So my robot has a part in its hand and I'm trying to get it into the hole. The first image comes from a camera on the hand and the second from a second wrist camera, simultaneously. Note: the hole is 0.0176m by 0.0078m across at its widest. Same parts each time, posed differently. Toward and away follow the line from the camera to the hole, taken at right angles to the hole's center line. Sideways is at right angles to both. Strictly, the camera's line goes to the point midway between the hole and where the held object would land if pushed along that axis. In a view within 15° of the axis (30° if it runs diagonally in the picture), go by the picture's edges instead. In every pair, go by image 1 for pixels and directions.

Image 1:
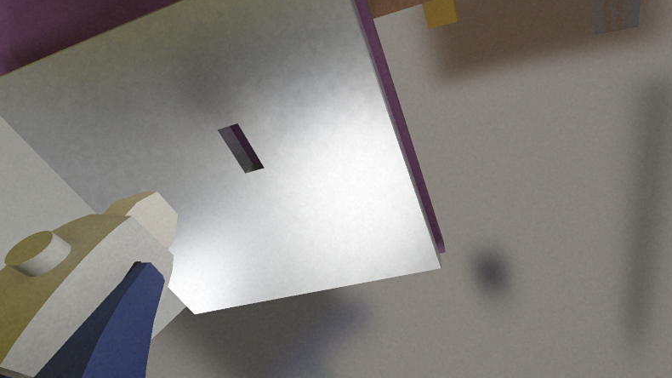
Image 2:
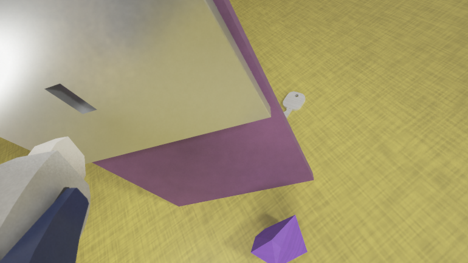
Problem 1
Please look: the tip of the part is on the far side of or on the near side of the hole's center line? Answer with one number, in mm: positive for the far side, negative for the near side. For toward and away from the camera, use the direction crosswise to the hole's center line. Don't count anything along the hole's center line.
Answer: 11.2
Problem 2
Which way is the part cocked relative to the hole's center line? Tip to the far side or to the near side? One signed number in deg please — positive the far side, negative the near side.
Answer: -12.6
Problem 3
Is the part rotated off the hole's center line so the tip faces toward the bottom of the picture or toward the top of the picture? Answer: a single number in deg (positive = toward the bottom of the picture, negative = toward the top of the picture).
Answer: -6.8
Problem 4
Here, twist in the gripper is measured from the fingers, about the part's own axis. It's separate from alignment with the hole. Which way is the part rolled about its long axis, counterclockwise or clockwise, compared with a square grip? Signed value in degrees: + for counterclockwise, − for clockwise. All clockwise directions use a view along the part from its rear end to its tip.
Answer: 4.5
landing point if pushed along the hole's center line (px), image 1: (210, 158)

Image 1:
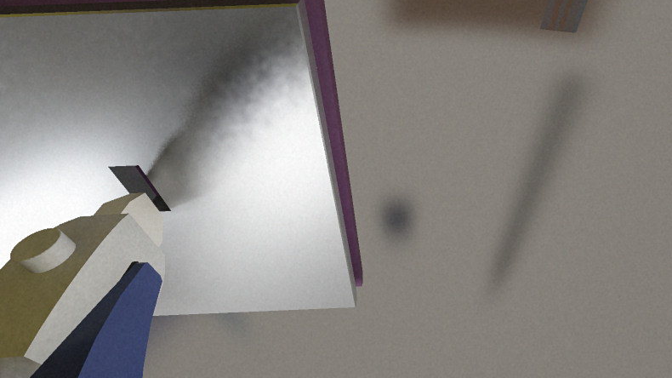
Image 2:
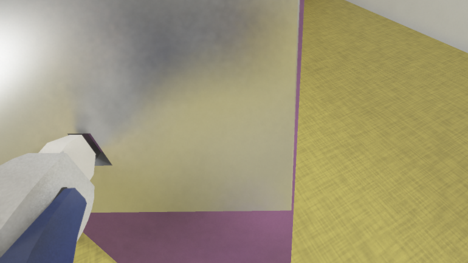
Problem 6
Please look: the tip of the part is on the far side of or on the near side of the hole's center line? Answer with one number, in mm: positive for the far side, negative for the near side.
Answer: 3.3
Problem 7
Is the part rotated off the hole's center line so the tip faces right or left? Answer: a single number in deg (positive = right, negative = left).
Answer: -0.9
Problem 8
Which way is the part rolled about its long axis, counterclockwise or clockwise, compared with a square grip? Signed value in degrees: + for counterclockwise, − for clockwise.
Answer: 0.0
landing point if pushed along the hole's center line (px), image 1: (149, 201)

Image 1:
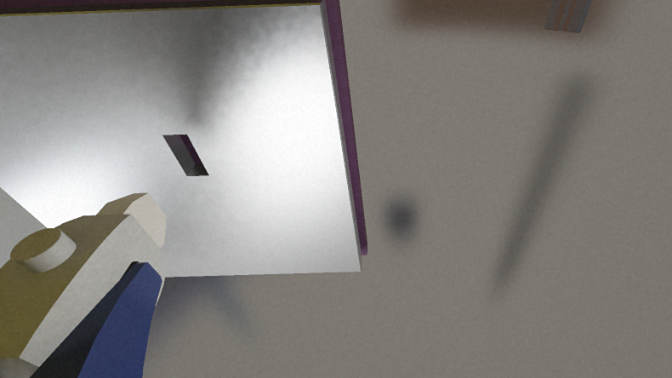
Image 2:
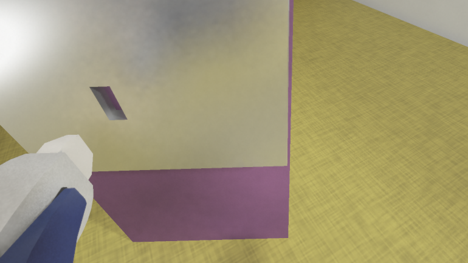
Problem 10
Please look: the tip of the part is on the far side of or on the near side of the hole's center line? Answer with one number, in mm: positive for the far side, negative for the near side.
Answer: 0.0
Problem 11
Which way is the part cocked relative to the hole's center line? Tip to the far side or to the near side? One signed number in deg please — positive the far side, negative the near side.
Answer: 0.0
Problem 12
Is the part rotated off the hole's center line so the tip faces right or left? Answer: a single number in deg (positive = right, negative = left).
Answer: 0.0
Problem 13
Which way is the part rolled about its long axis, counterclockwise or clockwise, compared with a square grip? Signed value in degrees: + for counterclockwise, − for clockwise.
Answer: 0.0
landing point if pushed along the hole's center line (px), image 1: (187, 156)

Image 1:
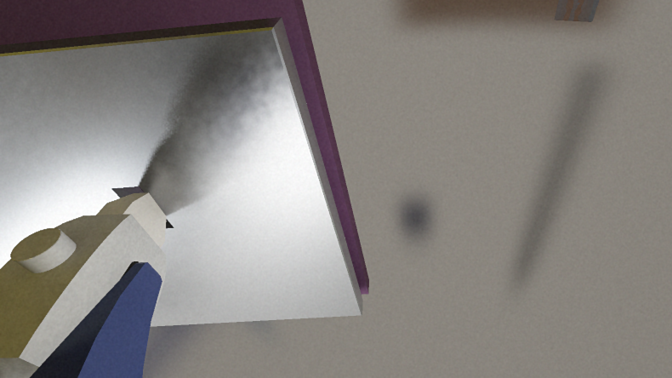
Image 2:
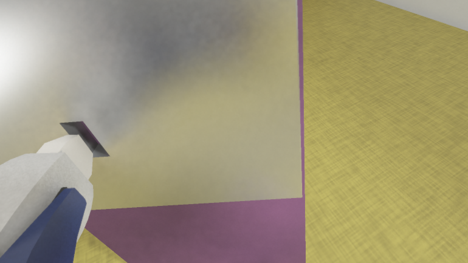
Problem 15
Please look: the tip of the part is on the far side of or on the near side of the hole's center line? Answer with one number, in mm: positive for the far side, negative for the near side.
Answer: -3.2
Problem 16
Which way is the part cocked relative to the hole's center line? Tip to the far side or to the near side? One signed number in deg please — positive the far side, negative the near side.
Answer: 0.0
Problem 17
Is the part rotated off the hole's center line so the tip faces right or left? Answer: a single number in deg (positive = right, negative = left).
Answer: 0.0
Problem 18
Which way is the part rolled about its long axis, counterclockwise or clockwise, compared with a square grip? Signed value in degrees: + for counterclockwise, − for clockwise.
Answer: 0.0
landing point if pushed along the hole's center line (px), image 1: (151, 204)
